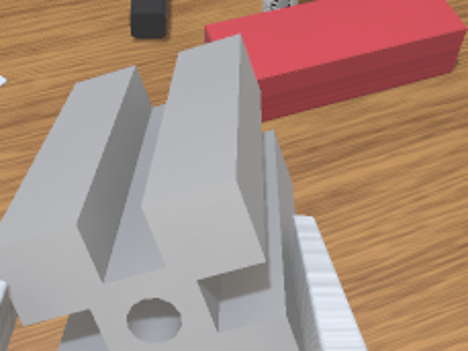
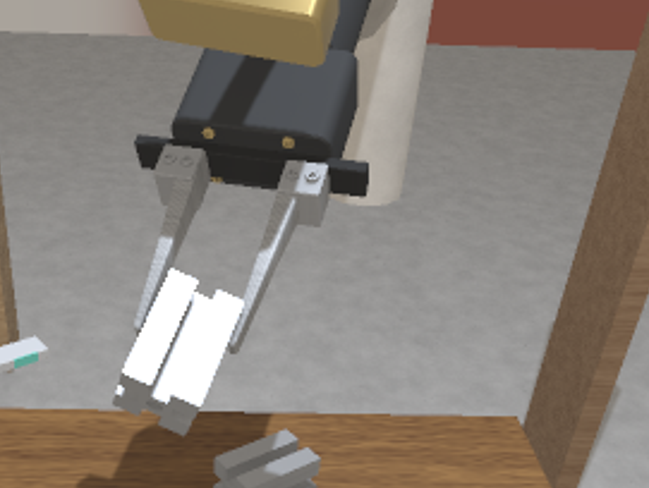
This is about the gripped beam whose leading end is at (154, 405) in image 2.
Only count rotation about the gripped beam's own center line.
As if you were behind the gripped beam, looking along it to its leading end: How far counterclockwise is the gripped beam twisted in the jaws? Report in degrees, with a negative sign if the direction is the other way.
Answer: 21.4

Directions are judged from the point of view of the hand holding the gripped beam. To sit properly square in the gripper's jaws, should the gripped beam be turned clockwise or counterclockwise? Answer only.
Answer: Clockwise
